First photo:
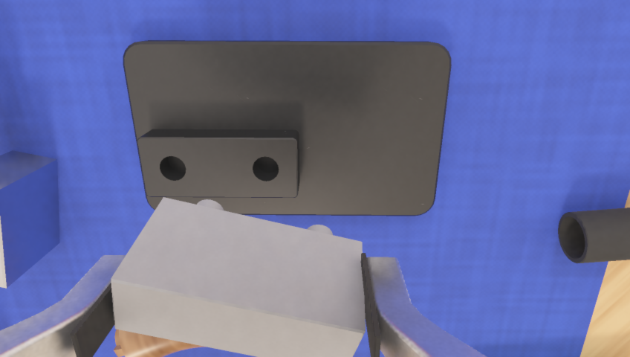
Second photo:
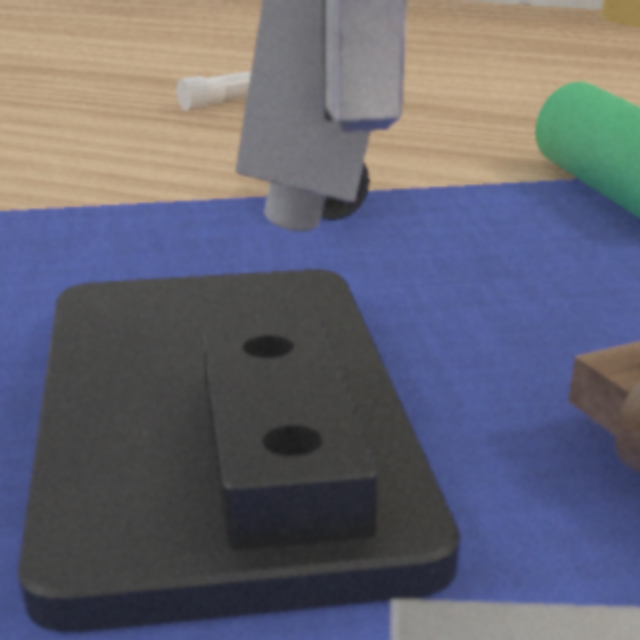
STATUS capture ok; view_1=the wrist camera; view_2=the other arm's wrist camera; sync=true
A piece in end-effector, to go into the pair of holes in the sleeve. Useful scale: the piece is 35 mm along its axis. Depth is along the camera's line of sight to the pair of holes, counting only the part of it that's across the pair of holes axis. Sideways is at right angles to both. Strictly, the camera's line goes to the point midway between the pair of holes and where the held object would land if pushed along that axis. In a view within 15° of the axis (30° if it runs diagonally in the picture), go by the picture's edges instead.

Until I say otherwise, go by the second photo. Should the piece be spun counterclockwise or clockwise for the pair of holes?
Counterclockwise
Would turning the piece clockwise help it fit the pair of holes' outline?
No.
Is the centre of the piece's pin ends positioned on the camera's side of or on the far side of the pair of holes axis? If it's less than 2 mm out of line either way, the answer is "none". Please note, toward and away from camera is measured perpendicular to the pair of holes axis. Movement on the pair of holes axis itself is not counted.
far side
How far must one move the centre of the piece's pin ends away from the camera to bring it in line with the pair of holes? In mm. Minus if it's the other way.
-19.2
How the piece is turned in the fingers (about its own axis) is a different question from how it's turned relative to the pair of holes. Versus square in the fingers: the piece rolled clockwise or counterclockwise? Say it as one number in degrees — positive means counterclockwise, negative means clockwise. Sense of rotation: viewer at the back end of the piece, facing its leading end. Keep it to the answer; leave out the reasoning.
-13.5
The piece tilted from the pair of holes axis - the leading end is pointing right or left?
left
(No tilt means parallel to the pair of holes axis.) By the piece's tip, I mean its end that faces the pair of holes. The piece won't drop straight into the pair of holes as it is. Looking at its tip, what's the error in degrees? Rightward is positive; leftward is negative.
-12.3°
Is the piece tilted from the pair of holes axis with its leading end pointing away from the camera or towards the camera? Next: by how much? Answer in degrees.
away, 1.6°
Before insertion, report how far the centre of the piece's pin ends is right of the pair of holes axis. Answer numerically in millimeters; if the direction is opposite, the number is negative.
4.3
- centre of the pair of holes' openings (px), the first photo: [219, 168]
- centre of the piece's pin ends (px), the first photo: [265, 222]
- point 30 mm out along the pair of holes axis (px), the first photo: [192, 208]
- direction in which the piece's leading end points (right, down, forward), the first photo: [0.06, -0.55, 0.83]
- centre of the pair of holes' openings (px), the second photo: [279, 389]
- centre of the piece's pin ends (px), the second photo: [302, 188]
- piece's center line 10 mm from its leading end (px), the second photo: [315, 123]
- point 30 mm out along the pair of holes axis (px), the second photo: [273, 196]
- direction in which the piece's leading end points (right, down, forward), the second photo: [-0.21, 0.77, 0.60]
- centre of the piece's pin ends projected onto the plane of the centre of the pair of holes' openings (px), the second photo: [304, 336]
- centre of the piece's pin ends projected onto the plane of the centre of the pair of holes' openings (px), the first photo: [275, 187]
